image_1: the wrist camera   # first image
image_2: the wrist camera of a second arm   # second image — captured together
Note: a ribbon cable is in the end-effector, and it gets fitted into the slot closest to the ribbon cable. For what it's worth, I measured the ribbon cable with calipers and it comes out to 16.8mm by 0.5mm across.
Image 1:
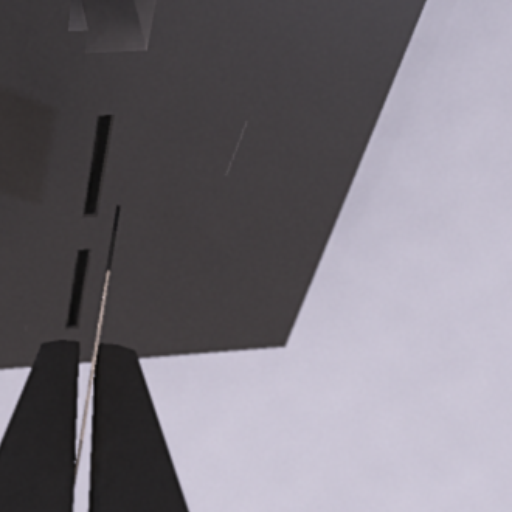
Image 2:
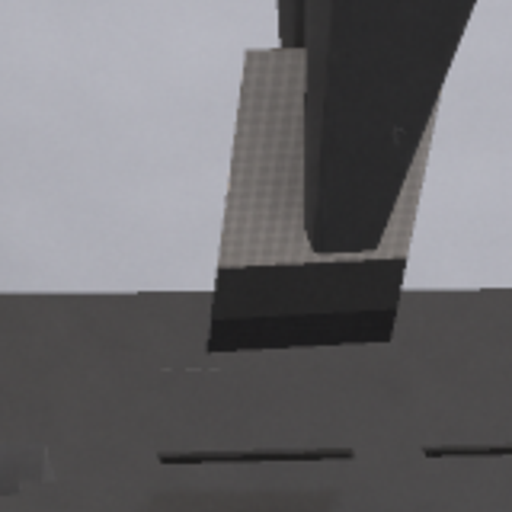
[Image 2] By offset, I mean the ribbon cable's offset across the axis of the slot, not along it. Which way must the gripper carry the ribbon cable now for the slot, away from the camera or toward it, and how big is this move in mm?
Toward the camera, 0.8 mm.
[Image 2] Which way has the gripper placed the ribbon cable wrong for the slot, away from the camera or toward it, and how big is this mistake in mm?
Away from the camera, 0.8 mm.
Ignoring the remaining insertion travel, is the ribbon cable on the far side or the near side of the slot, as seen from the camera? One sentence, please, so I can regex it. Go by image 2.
It is on the far side.
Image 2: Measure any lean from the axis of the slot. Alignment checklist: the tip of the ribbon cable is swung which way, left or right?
left
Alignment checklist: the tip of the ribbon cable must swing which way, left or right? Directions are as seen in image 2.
right
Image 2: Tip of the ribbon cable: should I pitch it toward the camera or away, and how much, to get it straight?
Toward, 17°
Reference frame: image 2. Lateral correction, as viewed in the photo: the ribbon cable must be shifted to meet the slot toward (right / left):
Left
